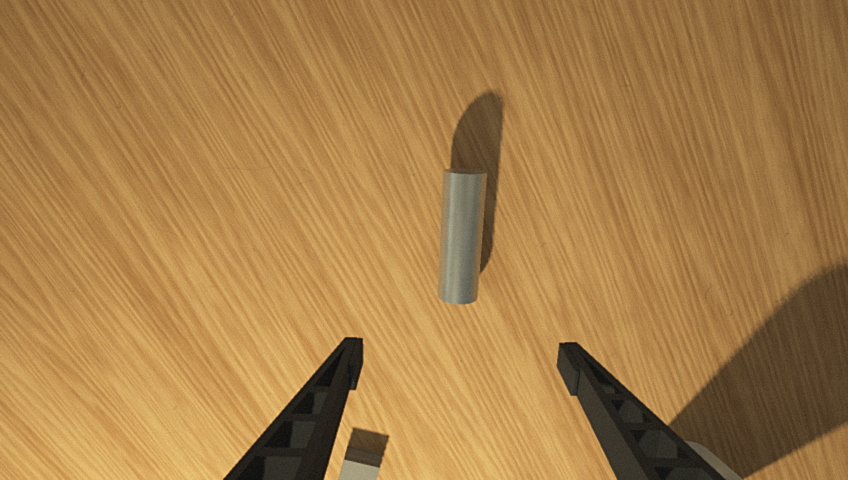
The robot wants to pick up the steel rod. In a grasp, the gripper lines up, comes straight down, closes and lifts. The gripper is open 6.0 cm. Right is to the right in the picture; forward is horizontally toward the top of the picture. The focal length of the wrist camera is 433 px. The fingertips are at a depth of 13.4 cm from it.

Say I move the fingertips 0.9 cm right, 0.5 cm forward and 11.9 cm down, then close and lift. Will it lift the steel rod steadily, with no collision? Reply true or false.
true
